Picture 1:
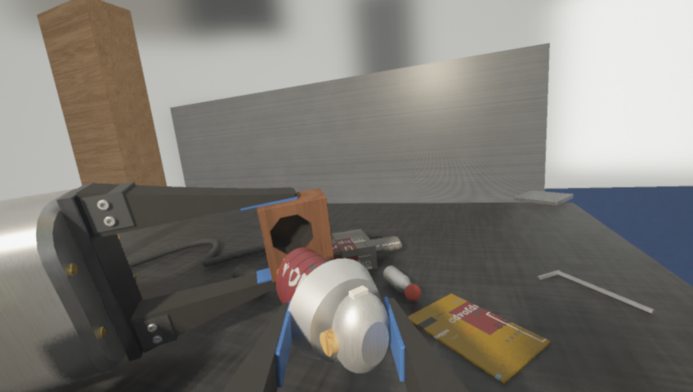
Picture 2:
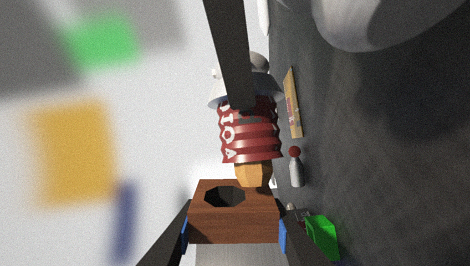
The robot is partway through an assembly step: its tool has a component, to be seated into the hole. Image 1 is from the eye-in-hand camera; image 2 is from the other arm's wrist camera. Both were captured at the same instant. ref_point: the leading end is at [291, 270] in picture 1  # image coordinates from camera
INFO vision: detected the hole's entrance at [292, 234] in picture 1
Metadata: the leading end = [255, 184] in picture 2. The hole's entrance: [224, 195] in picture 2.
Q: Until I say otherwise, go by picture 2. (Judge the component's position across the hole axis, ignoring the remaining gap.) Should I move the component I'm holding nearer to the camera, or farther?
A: I should move it farther.
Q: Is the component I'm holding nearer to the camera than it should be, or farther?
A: It's nearer than it should be.
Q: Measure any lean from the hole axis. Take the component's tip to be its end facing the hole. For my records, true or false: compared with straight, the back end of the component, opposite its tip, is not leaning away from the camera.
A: False
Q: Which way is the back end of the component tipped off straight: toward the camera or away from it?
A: The back end is tipped away from the camera.
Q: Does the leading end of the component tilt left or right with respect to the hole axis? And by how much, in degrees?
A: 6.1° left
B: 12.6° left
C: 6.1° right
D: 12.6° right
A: C
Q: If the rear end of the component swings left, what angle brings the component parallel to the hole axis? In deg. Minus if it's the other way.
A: -6.1
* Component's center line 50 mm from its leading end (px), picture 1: [341, 314]
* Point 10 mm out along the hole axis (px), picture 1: [294, 242]
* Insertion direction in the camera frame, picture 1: [-0.28, -0.30, 0.91]
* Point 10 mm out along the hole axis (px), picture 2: [224, 178]
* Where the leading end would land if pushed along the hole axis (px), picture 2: [255, 199]
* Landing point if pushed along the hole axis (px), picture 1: [289, 261]
